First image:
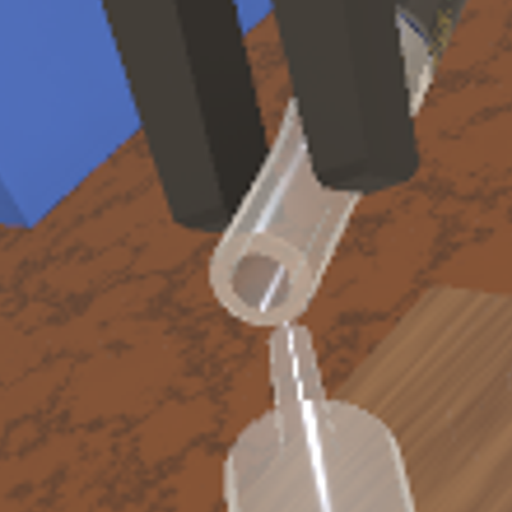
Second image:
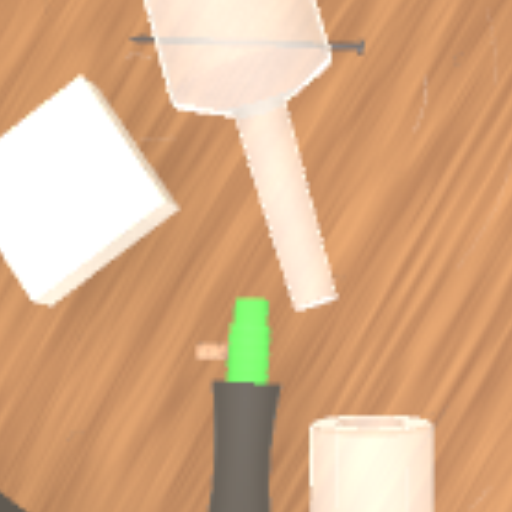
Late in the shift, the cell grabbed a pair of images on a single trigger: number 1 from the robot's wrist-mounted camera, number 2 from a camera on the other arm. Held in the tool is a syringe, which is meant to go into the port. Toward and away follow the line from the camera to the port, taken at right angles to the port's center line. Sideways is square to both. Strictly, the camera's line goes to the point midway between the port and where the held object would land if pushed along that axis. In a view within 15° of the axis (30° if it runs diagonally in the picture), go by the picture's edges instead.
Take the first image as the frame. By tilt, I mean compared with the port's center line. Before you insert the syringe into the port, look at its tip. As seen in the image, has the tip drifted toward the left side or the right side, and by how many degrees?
The left side, 18 degrees
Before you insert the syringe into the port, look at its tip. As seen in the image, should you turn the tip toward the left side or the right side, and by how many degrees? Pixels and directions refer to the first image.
The right side, 18 degrees
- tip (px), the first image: x=289, y=340
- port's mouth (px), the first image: x=260, y=281
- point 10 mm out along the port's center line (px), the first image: x=236, y=329
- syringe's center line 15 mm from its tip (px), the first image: x=304, y=423
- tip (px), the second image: x=315, y=303
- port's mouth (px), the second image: x=371, y=422
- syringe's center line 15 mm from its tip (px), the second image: x=273, y=156
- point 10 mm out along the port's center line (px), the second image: x=370, y=316
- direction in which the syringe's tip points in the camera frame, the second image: [0.29, 0.95, -0.06]
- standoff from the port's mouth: 11.2 mm
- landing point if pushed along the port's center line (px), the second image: x=317, y=418
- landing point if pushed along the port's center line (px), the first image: x=313, y=286
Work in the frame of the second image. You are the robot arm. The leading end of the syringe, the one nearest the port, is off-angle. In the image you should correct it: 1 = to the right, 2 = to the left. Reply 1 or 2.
2
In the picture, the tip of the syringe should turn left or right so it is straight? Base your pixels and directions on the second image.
left
